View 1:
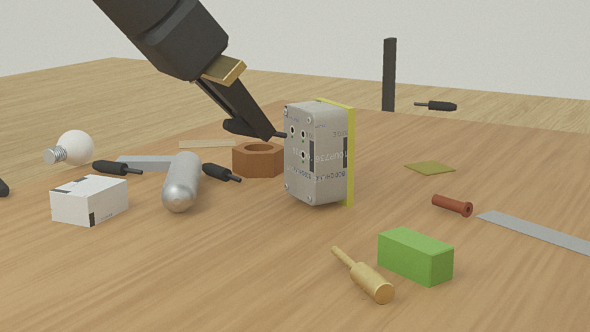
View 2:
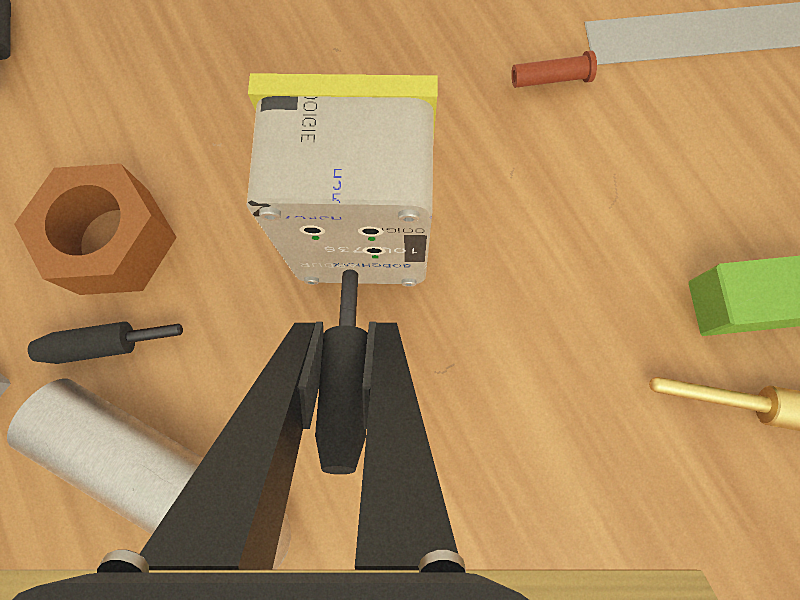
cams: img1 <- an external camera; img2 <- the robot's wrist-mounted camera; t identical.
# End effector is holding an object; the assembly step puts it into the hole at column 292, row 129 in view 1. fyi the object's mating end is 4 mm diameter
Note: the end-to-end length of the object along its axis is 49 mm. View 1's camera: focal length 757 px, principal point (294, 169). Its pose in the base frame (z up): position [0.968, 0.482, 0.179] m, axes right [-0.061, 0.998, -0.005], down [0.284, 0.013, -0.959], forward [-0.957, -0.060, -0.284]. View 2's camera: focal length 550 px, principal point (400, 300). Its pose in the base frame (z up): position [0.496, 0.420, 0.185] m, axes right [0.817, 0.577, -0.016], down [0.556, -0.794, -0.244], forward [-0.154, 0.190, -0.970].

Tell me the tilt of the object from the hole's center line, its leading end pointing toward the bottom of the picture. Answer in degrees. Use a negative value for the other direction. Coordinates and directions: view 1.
16
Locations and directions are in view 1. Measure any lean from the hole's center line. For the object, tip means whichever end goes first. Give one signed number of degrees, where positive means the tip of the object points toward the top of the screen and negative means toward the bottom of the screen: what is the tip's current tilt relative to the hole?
-16
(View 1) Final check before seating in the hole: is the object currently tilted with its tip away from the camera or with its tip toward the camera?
It is tilted with its tip 6° away from the camera.
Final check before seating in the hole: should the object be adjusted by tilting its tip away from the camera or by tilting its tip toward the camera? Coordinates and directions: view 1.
It should be adjusted by tilting its tip 6° toward the camera.
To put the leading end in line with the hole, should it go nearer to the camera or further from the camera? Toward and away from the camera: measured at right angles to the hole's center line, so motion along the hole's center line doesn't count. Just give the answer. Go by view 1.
Further
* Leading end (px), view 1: (286, 135)
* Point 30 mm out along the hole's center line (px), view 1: (254, 135)
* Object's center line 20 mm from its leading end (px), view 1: (262, 131)
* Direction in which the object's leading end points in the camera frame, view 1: [0.81, 0.13, 0.56]
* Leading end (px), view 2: (350, 272)
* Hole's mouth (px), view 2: (312, 230)
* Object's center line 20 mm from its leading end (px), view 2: (346, 343)
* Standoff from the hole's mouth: 10.7 mm
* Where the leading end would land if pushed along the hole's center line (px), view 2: (352, 232)
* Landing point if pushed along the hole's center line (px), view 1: (299, 133)
